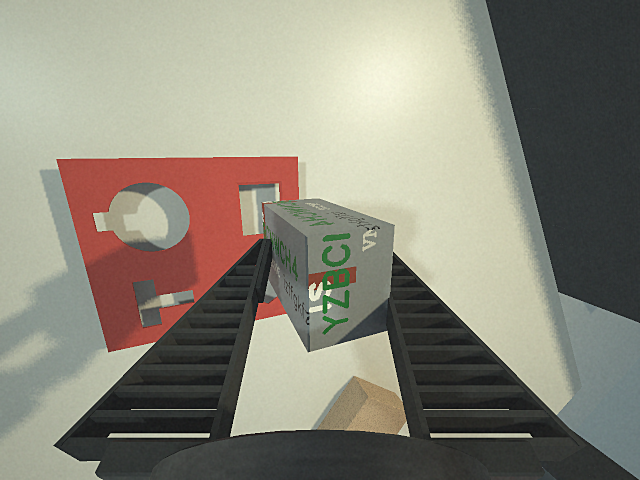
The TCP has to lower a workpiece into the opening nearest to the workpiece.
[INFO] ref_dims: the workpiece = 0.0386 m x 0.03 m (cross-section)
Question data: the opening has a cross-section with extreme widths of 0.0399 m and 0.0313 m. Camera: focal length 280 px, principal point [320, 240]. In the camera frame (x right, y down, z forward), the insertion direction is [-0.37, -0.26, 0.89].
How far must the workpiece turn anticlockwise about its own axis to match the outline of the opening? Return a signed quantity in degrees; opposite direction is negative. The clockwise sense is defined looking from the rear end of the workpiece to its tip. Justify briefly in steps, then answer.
Across its tip, its midline runs from [264, 239] to [317, 233]
Matched to the opening, that would run from [264, 239] to [317, 233]
So it's rolled about 0°
Answer: 0
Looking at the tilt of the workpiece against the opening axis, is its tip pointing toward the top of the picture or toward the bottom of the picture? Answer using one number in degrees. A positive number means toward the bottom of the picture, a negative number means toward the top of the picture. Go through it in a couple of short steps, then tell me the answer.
Tip at [292, 236]
50 mm back along its center line: [331, 271]
If it were straight, that would be at [331, 271]
The difference has a component of 0.0 px toward the bottom of the picture
At about 2.54 px/mm, that's 0.0 / 2.54 = 0.0 mm
Its rear end leans asin(0.0 / 50) = 0° that way
Answer: 0
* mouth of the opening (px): [261, 209]
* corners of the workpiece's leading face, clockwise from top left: [262, 203], [317, 199], [318, 265], [267, 274]
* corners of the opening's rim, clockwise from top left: [238, 185], [279, 183], [281, 232], [243, 236]
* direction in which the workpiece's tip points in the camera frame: [-0.37, -0.26, 0.89]
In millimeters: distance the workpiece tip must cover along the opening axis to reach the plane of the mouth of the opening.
Unclear when looking along the axis: probably 70 to 94 mm. A look from the side would settle it.
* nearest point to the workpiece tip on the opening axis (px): [291, 236]
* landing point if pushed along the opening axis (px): [261, 209]
